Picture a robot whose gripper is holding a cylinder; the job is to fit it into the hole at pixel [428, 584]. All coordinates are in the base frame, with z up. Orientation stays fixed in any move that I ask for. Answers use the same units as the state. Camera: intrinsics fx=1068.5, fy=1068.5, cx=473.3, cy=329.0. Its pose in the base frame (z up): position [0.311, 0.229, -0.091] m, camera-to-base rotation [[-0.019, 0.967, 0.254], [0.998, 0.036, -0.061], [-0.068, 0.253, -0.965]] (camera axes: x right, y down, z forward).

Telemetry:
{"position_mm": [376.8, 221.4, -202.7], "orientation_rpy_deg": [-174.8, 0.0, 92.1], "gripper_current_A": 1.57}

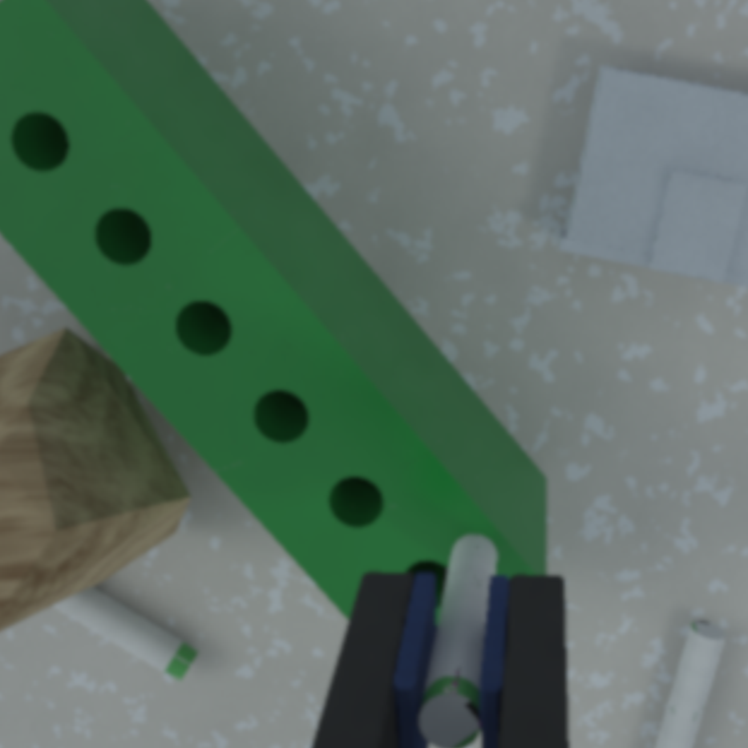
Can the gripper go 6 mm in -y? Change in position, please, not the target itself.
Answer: [0.0, -6.0, 0.0]
